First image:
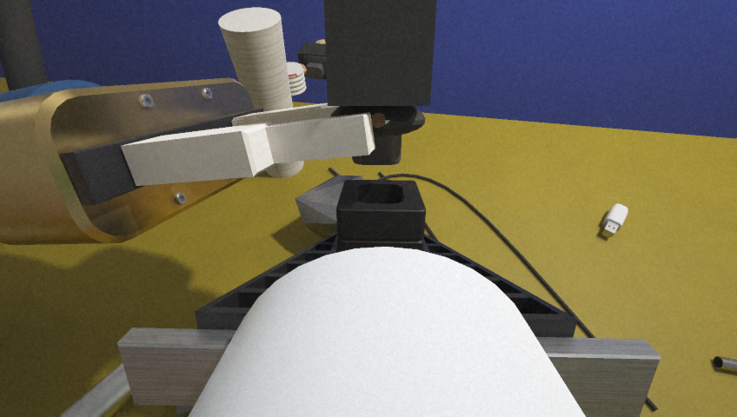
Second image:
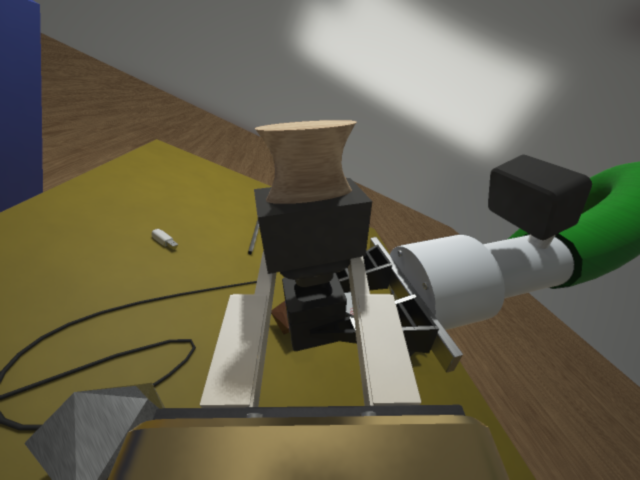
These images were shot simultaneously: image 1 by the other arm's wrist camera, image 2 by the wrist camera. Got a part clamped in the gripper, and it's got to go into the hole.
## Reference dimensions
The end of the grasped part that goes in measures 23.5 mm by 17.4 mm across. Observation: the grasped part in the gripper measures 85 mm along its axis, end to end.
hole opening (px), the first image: [380, 192]
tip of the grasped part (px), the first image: [376, 158]
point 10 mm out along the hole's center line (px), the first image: [380, 167]
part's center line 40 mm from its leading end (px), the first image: [377, 40]
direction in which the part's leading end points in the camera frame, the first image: [0.00, 0.94, 0.35]
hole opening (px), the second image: [313, 288]
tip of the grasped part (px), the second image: [313, 275]
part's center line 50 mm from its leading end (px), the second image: [310, 201]
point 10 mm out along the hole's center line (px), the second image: [312, 277]
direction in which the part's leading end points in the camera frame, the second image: [0.01, 0.81, 0.59]
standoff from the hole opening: 13.7 mm
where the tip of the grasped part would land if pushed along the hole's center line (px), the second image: [313, 290]
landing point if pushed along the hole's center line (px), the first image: [375, 192]
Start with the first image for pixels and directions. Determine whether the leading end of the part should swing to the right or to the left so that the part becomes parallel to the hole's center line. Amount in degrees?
0°
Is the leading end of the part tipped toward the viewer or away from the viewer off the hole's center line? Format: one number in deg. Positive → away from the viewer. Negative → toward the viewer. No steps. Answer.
0
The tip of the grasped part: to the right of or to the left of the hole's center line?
left
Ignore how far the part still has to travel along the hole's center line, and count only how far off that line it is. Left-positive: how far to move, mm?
-1.9 mm
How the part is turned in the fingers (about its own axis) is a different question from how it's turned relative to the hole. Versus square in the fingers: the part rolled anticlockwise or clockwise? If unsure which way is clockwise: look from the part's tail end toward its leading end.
anticlockwise
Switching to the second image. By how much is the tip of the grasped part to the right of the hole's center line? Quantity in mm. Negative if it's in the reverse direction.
0.4
